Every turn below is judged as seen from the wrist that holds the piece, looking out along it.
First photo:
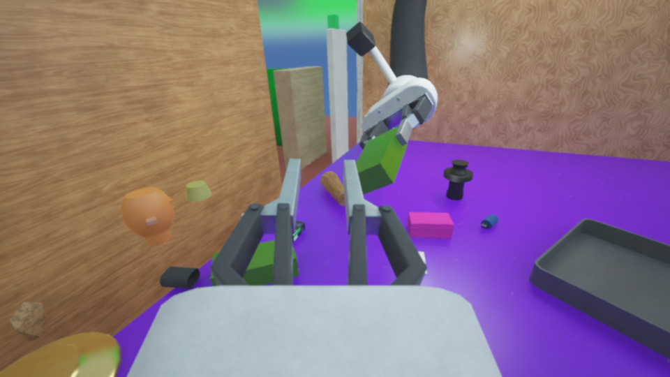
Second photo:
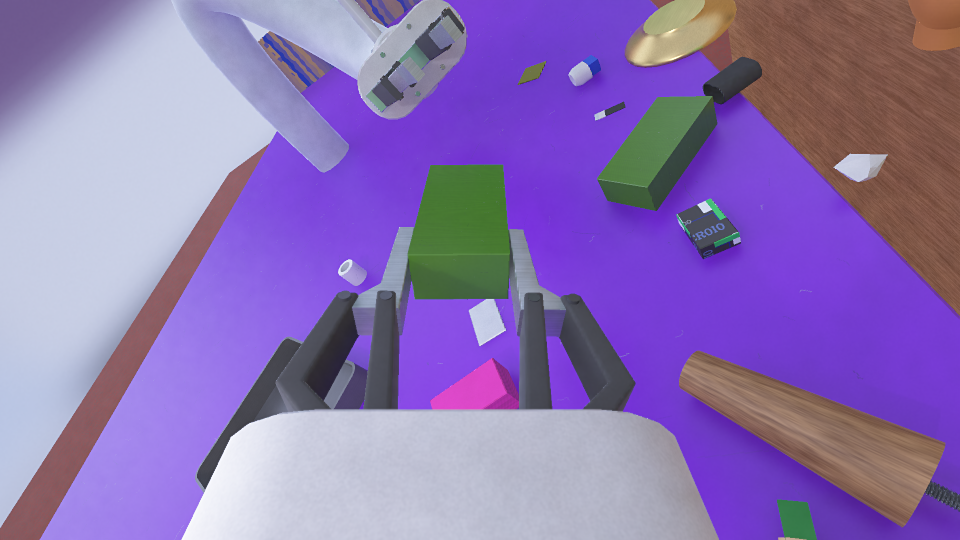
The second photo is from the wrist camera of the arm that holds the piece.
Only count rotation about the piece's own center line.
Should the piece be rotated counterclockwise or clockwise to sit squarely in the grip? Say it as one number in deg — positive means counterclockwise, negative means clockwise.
-3.4
